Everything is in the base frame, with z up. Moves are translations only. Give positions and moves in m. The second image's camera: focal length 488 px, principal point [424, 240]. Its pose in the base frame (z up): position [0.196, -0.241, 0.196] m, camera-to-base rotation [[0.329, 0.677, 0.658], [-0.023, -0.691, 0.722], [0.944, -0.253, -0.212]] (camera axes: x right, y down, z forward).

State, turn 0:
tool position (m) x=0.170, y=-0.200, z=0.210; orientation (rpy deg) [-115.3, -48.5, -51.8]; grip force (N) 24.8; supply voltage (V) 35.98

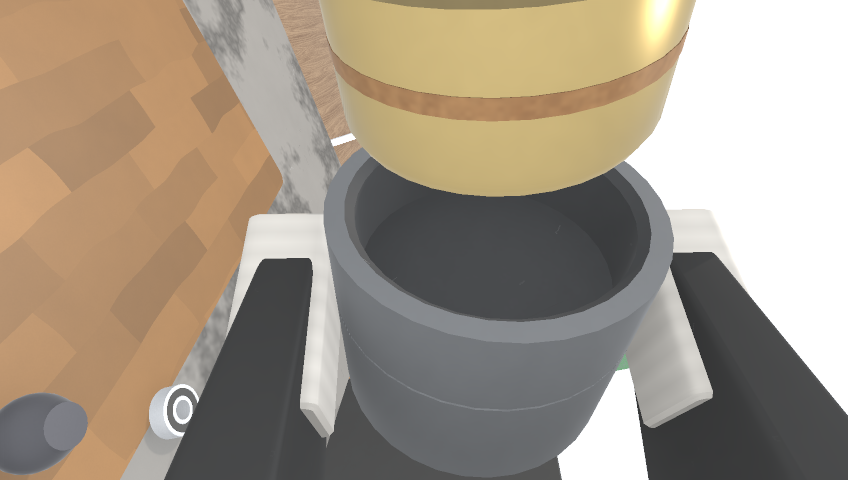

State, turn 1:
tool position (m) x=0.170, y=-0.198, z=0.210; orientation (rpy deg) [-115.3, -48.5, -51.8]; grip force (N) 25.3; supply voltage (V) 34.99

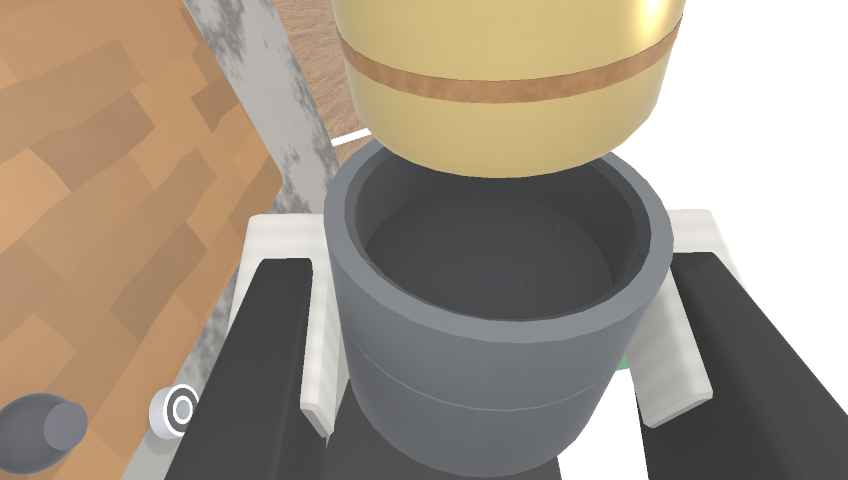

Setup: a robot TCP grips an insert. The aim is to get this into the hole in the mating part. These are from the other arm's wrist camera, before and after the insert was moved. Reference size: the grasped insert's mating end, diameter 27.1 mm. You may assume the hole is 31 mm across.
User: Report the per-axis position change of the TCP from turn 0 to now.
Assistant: x=0.000, y=0.002, z=0.000
